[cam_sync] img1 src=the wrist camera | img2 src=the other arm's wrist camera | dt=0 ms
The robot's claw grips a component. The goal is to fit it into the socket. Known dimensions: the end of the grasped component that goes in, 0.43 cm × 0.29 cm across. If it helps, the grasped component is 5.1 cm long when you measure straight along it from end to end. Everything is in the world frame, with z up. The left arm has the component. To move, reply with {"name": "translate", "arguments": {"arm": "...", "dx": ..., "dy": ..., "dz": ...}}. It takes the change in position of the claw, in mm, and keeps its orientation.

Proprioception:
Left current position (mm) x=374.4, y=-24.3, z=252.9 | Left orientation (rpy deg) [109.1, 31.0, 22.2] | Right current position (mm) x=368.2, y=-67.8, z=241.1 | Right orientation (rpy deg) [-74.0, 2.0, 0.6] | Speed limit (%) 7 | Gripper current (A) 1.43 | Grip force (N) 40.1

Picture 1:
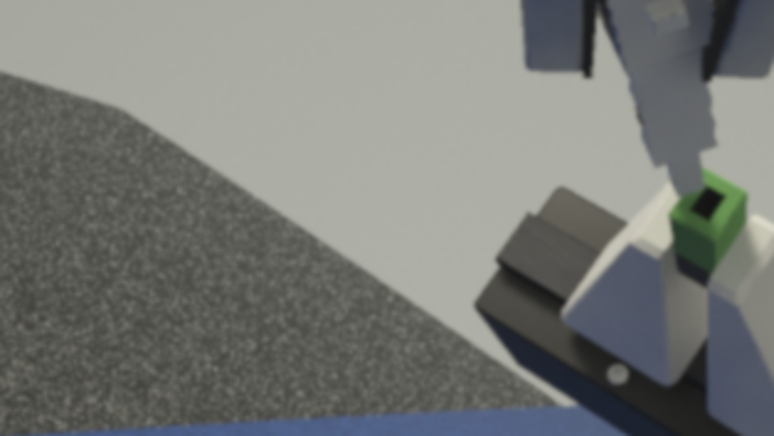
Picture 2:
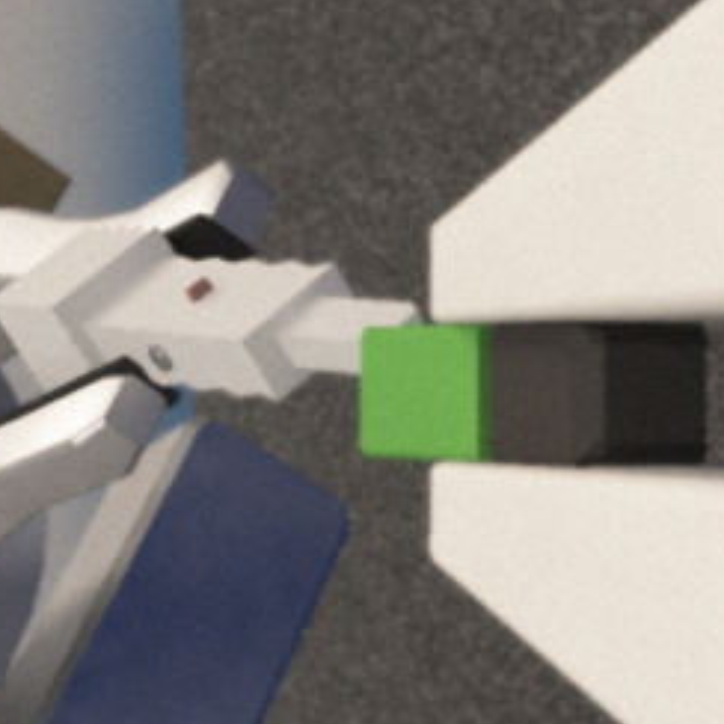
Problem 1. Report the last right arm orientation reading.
[-74.0, 2.0, 0.6]
